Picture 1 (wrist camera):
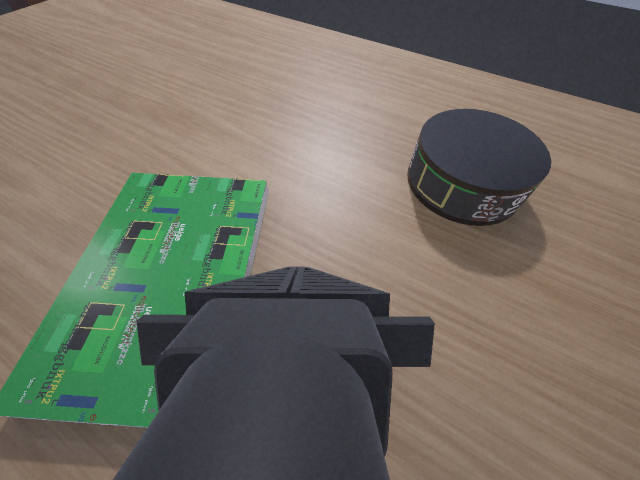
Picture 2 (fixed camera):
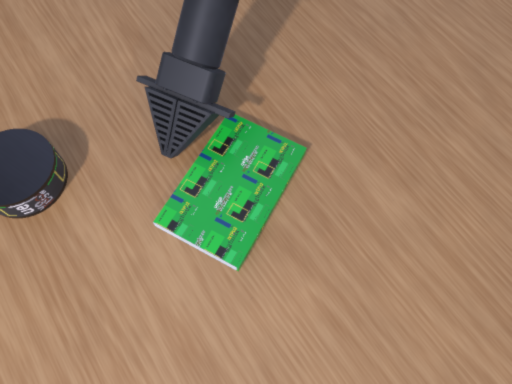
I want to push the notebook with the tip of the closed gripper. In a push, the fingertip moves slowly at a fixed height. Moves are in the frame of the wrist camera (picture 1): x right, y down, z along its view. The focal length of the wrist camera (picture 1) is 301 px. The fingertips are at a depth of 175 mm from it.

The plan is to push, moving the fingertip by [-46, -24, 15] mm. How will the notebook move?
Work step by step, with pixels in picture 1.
The push goes from [298, 280] to [227, 239].
In picture 1, it goes mostly left.
The center of mass is at [164, 274].
The push's line passes above the center of mass.
Pushing left, above the center of mass, turns it counterclockwise.
Answer: It slides, and turns counterclockwise by about 10° (seen from above).

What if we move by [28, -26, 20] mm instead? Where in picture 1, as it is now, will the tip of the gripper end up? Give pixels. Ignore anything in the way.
[343, 236]

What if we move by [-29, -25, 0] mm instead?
[248, 237]
